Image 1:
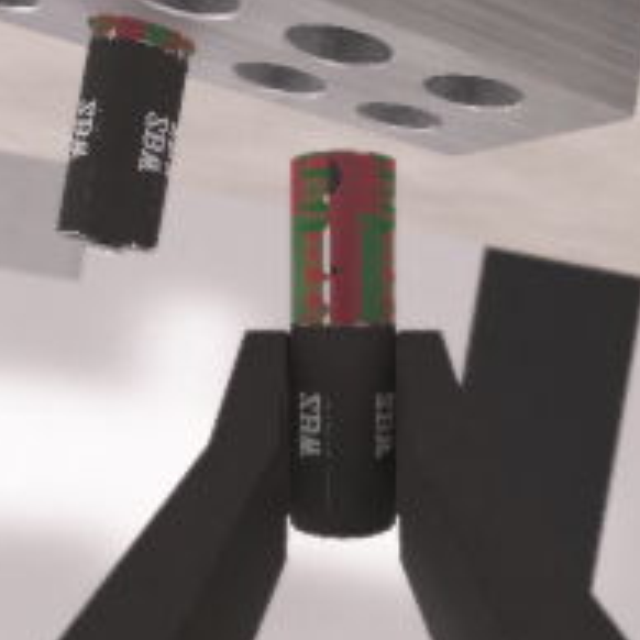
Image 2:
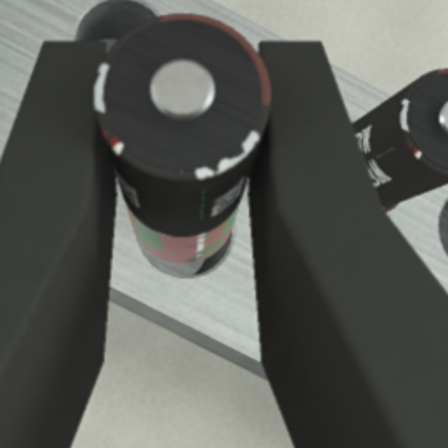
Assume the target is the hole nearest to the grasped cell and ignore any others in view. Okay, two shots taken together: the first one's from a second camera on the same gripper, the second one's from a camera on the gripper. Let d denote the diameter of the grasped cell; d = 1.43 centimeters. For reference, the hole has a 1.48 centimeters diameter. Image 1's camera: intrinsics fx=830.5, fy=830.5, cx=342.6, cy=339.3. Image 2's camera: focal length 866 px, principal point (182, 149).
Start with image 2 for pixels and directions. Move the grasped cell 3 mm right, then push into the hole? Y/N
No. Swing the grasped cell's back end 9.9° right and 2.4° toward the bottom of the picture, pivoting on its tip. Then make that move, and push it straight in.
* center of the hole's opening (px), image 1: (339, 48)
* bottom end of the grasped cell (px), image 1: (343, 159)
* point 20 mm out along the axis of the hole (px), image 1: (313, 195)
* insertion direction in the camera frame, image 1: [0.17, -0.99, -0.01]
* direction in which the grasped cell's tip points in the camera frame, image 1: [0.00, -1.00, -0.05]
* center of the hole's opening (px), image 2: (186, 226)
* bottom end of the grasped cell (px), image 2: (182, 211)
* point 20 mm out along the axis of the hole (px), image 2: (212, 206)
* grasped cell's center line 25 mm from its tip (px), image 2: (182, 167)
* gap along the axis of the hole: 15 mm
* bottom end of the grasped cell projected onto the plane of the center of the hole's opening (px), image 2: (166, 226)
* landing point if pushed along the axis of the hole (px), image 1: (361, 52)

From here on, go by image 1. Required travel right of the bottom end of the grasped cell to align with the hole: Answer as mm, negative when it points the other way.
-3

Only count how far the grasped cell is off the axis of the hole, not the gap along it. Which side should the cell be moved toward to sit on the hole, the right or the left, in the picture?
left
